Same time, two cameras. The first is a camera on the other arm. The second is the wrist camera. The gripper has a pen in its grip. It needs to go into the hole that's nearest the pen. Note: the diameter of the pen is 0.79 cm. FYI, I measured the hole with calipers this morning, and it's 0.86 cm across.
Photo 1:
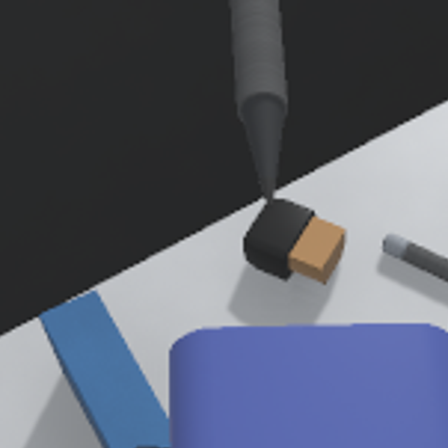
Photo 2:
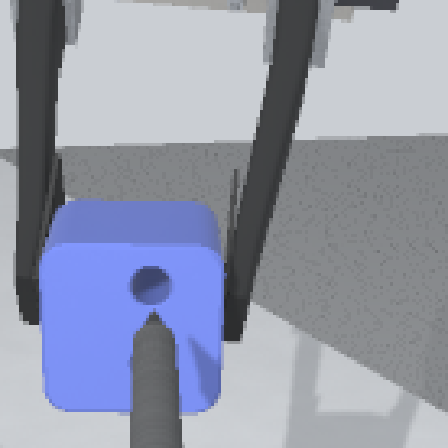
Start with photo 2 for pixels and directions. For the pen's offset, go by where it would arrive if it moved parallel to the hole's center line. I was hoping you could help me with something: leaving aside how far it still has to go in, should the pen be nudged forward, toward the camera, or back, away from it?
back

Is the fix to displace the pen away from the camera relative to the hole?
Yes

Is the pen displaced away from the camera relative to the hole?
No

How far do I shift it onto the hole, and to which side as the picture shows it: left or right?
0.7 mm to the left

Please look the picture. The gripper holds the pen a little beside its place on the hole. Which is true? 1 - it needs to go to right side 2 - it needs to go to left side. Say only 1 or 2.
2
